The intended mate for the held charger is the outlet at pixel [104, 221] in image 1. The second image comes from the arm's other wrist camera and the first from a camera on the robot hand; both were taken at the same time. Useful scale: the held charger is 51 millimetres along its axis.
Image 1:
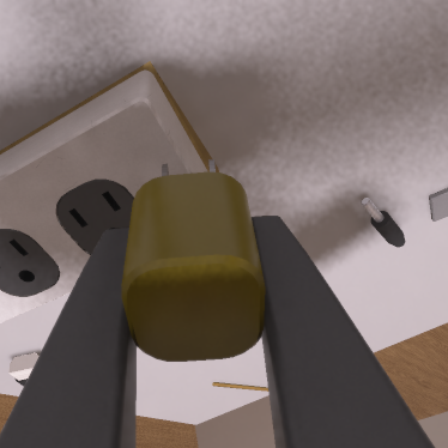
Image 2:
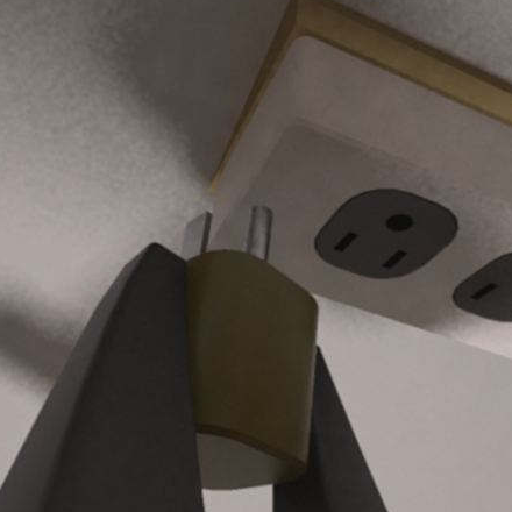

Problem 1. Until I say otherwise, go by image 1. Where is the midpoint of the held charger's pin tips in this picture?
(190, 187)
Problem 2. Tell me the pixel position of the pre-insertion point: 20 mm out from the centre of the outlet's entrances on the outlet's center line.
(96, 261)
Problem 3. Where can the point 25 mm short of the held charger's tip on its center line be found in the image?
(192, 241)
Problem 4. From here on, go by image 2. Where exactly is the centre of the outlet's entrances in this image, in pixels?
(383, 238)
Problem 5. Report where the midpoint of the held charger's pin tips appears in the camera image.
(239, 223)
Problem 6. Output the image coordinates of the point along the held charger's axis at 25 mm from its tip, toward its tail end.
(224, 332)
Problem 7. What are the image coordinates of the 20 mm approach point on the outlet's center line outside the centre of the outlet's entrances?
(381, 317)
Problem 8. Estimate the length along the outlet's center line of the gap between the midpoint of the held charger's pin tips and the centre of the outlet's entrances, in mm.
8
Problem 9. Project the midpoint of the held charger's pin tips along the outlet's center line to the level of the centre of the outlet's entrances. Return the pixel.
(244, 193)
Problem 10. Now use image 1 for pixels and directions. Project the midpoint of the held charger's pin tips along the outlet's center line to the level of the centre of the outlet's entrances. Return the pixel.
(190, 174)
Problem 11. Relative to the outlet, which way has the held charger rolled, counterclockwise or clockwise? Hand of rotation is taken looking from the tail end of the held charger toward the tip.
clockwise
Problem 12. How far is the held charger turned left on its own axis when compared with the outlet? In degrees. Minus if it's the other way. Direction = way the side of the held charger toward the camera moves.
-23
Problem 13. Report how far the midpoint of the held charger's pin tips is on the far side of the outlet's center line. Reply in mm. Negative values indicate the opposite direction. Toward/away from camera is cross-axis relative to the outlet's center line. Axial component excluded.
-21
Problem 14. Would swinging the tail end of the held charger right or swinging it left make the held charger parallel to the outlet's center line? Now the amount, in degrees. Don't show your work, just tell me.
0 degrees
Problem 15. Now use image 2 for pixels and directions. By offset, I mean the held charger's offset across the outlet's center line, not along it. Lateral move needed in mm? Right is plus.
30 mm
